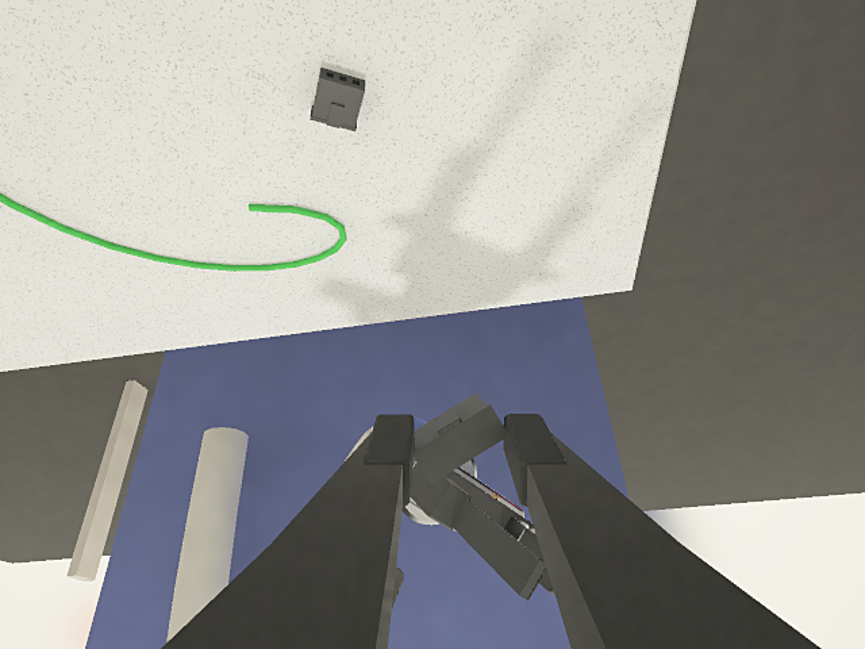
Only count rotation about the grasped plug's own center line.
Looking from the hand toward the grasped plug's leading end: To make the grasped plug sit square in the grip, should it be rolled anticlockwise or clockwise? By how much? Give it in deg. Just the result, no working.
31° clockwise
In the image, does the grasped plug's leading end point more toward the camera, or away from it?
Away
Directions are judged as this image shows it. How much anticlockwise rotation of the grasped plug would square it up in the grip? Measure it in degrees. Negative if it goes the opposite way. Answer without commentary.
-31
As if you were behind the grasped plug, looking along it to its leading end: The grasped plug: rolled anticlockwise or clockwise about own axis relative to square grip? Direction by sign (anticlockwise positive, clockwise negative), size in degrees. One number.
+31
